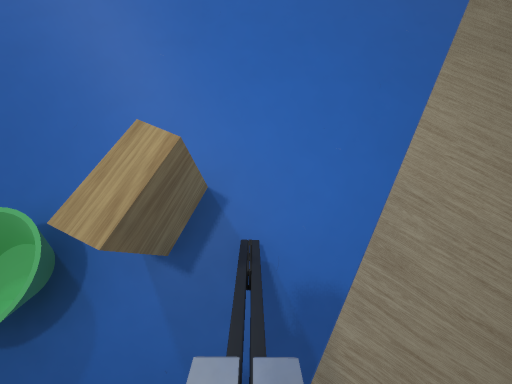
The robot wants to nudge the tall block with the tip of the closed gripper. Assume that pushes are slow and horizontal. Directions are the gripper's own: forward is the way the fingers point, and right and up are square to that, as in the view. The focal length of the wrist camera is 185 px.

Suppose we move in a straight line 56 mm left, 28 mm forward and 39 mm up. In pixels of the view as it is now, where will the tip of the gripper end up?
[190, 191]

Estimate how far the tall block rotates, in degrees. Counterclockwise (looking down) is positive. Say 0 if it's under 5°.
17

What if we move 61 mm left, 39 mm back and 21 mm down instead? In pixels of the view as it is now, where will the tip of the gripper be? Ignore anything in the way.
[153, 306]

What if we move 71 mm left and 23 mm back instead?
[147, 262]

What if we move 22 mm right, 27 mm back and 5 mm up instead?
[282, 263]

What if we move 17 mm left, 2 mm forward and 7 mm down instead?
[229, 252]

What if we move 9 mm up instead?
[250, 237]
